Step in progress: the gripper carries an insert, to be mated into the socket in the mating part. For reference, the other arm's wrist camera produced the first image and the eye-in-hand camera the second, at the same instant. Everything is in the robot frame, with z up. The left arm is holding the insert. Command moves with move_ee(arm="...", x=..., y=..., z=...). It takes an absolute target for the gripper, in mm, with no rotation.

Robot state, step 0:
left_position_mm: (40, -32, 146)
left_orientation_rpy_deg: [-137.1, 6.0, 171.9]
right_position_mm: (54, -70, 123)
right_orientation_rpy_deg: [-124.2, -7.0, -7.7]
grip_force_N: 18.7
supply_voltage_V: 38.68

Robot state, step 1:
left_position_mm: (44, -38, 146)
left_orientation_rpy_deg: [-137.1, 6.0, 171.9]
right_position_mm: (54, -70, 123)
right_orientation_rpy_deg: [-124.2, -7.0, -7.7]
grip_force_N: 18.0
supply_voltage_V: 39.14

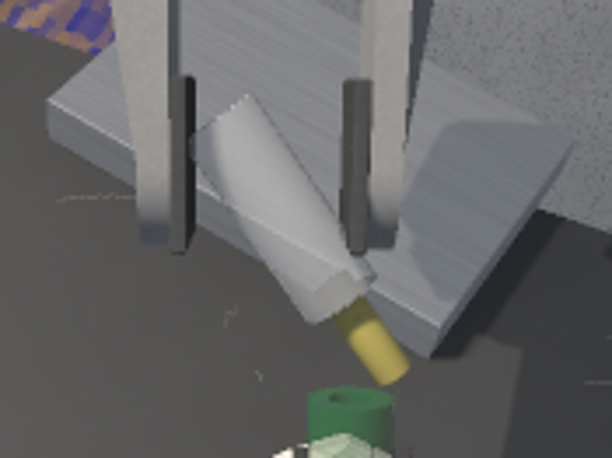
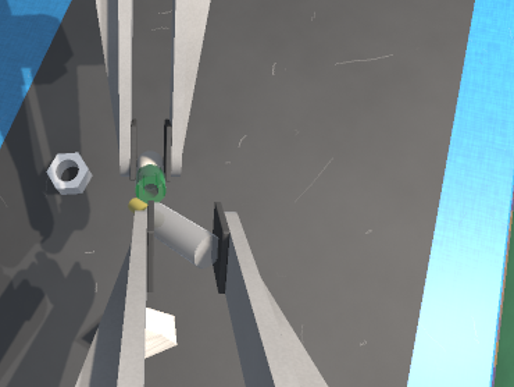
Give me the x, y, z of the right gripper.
(54, -70, 123)
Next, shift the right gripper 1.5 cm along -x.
move_ee(arm="right", x=39, y=-70, z=123)
